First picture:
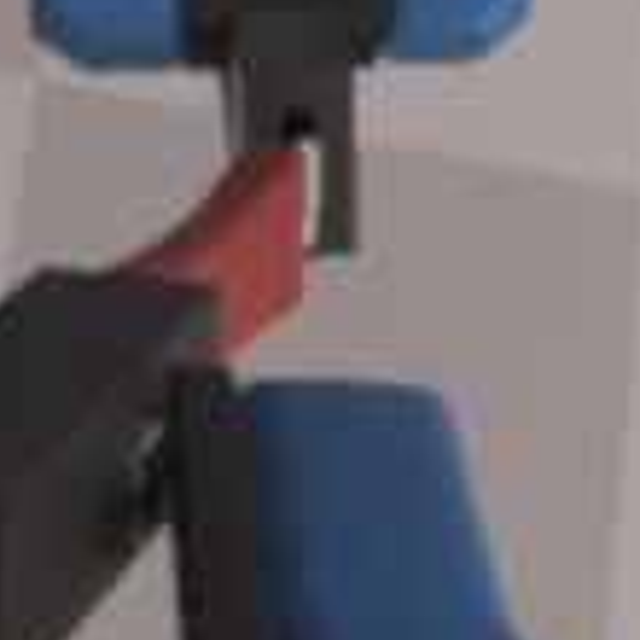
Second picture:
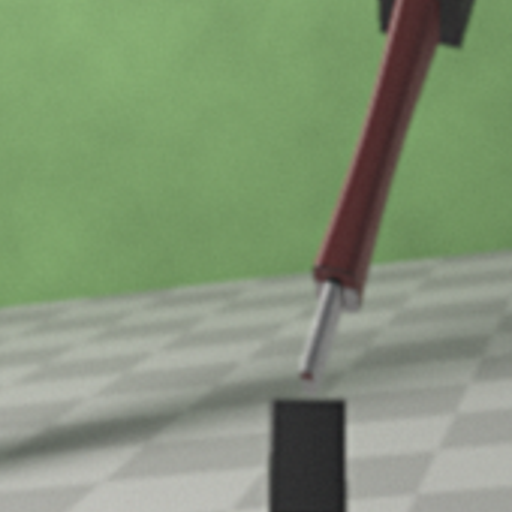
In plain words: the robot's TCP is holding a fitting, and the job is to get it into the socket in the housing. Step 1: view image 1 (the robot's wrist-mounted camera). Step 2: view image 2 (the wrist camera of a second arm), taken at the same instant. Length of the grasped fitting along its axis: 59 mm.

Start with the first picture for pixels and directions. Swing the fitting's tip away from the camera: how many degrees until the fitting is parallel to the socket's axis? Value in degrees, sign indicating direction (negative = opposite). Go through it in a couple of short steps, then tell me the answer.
Tip at [305, 192]
30 mm back along its center line: [138, 356]
If it were straight, that would be at [364, 474]
The difference has a component of 144.4 px towards the camera
At about 24.75 px/mm, that's 144.4 / 24.75 = 5.8 mm
Its tail end leans asin(5.8 / 30) = 11° that way, so its tip points away from the camera
Final answer: -11

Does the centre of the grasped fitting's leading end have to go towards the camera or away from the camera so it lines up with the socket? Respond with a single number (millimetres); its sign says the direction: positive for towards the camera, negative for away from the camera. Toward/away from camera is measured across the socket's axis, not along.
0.0

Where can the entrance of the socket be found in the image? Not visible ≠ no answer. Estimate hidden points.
[299, 165]

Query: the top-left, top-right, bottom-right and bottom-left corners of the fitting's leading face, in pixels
[296, 138], [319, 140], [313, 246], [291, 244]

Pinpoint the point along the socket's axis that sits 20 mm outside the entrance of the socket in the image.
[334, 332]

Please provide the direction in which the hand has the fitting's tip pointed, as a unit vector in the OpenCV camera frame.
[0.25, -0.12, 0.96]

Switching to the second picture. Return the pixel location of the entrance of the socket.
[307, 429]

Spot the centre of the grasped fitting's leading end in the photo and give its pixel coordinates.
[307, 383]

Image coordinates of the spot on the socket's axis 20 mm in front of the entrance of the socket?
[307, 196]

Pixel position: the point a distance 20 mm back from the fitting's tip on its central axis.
[380, 145]

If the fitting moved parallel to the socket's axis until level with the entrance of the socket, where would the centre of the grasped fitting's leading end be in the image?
[307, 429]

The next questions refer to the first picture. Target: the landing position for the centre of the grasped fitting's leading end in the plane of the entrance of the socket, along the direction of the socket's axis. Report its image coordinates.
[299, 164]
